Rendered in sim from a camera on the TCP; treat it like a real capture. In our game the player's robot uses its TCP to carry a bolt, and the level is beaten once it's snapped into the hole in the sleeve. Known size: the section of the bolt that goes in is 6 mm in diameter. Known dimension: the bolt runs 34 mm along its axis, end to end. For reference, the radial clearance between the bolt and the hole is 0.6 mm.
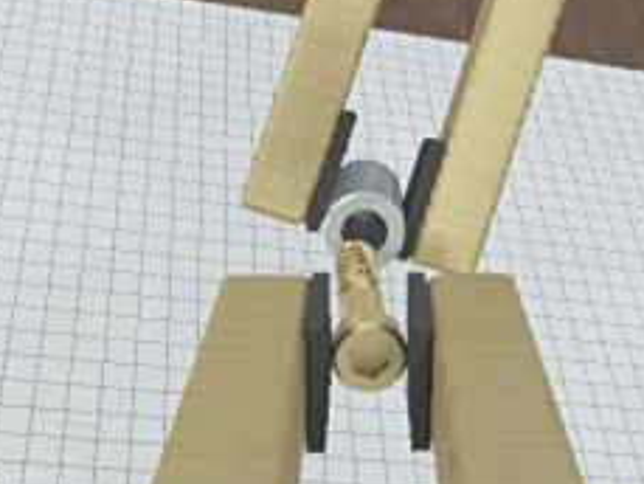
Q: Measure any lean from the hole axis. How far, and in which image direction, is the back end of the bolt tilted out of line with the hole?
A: 3° to the right

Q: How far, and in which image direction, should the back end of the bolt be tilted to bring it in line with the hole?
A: 3° to the left

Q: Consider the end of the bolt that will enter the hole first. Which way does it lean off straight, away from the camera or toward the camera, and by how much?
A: Toward the camera, 4°

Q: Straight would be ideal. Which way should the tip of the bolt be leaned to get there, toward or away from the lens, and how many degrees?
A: Away from the lens, 4°

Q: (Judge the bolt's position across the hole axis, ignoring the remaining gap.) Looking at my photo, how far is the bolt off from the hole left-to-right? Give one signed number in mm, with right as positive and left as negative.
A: -1 mm

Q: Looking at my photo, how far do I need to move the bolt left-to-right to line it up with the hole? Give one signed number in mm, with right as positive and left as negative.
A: +1 mm

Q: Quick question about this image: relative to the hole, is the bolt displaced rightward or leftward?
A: It's displaced leftward.

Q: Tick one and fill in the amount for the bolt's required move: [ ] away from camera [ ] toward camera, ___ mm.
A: Toward camera, 2 mm

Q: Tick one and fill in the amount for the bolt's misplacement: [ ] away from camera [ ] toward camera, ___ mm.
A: Away from camera, 2 mm
